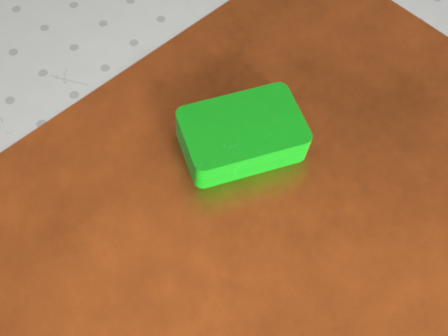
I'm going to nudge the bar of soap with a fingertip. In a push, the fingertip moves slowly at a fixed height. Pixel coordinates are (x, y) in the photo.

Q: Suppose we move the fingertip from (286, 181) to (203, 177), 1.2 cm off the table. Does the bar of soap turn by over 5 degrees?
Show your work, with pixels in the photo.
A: In the photo, it goes mostly left.
The center of mass is at (241, 134).
The push's line passes below the center of mass.
Pushing left, below the center of mass, turns it clockwise.
Answer: Yes
